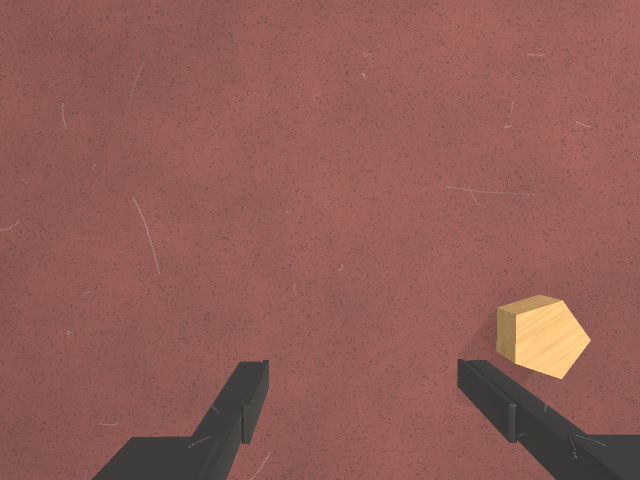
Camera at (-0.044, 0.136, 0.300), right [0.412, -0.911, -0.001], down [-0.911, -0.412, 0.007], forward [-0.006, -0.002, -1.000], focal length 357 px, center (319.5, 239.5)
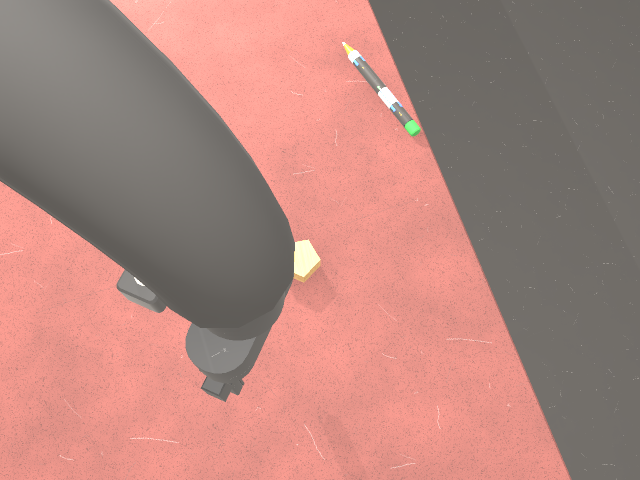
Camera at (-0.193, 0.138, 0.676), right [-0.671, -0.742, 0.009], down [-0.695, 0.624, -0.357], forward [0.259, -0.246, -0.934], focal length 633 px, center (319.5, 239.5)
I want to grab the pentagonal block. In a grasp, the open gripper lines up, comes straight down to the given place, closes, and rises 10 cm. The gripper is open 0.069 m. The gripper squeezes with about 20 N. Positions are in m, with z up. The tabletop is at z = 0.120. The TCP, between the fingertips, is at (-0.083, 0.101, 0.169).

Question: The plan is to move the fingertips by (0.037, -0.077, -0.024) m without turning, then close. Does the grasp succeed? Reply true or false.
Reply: false

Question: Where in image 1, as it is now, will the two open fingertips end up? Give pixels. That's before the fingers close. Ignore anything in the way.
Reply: (473, 347) and (631, 346)

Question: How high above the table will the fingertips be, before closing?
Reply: 0.024 m
